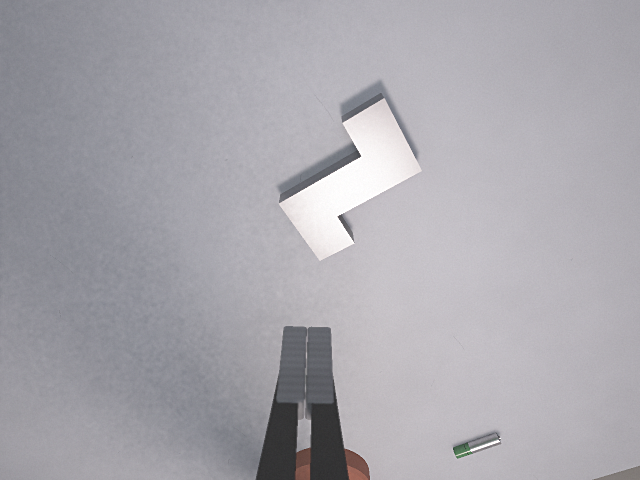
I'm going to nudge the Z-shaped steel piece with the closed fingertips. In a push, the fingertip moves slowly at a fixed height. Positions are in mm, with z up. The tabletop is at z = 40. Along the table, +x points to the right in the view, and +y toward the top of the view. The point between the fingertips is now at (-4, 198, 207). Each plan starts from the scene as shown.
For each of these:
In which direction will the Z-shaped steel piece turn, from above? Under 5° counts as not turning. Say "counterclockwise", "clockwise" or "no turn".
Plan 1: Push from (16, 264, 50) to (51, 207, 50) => clockwise
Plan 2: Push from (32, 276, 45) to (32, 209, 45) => clockwise
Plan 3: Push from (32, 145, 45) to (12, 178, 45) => clockwise
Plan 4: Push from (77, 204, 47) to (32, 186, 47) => no turn
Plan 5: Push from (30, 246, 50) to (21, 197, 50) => clockwise
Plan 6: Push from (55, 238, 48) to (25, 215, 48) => counterclockwise
